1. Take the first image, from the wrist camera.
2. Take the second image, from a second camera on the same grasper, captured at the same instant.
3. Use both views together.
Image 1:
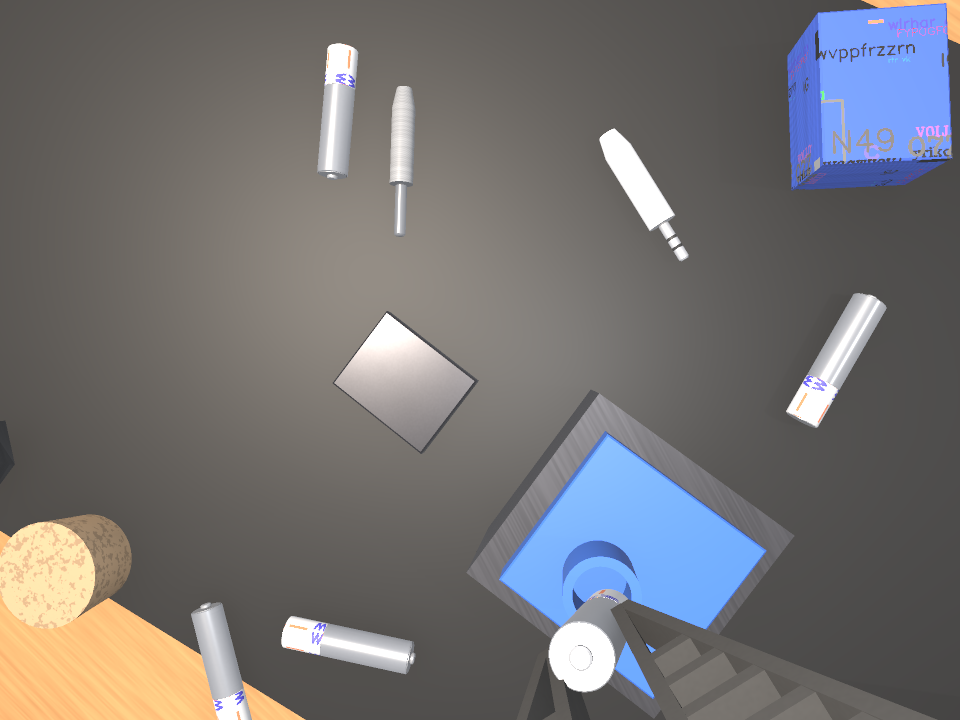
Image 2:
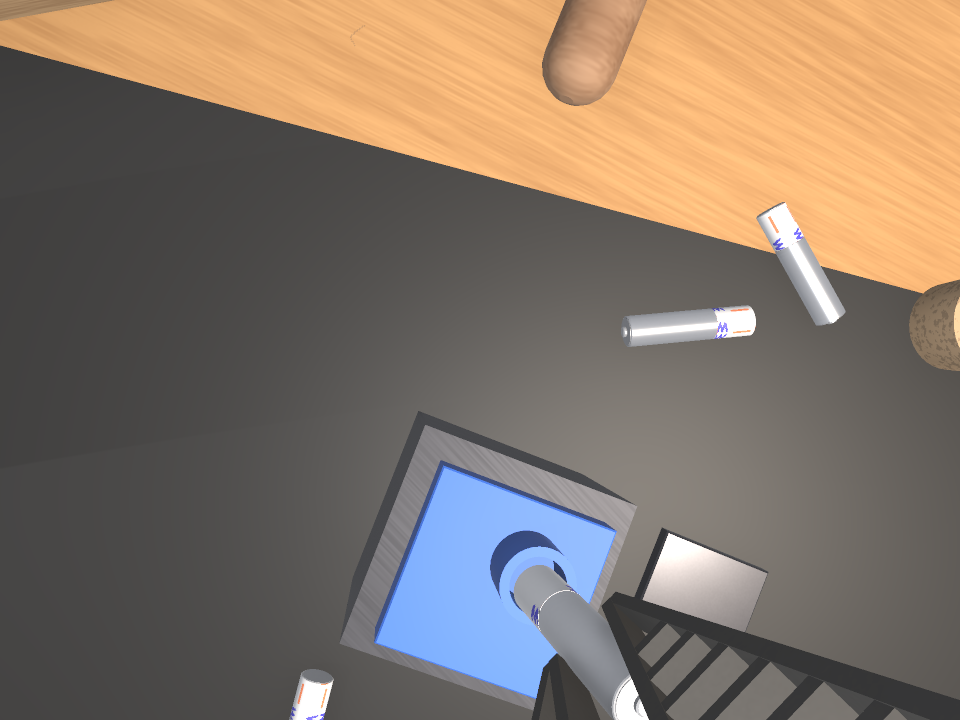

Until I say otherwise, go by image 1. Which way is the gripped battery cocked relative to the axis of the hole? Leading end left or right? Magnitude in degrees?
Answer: 7° right

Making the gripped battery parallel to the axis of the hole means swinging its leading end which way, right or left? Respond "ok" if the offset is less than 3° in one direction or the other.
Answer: left

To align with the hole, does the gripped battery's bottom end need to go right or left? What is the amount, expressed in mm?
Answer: 0.9 mm left

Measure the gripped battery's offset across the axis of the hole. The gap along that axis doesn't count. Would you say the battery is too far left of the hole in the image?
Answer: No

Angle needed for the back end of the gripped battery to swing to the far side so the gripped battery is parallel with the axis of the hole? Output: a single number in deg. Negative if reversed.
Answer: 11

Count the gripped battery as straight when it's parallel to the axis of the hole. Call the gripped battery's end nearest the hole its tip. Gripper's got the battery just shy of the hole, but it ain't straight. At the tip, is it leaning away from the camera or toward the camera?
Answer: Away

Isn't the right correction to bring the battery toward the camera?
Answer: Yes

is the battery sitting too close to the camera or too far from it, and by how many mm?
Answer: too far from the camera, 2.1 mm
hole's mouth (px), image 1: (601, 596)
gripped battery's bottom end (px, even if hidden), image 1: (609, 614)
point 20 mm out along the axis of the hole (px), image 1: (607, 627)
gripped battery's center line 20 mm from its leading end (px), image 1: (598, 630)
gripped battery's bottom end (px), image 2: (536, 587)
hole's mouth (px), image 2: (538, 586)
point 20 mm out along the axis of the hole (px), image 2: (558, 617)
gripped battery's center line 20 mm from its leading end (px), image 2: (576, 631)
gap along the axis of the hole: 6.2 mm
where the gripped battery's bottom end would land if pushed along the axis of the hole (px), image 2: (530, 579)
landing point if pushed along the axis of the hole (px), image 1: (607, 605)

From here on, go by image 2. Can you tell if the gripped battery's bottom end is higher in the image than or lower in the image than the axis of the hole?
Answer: higher

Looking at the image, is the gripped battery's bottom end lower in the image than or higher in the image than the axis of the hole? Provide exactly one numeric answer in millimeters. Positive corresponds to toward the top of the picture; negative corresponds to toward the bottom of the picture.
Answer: 1.6

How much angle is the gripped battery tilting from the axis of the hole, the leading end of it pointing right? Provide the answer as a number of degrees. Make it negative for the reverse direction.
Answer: -11

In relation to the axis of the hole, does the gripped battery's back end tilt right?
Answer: yes
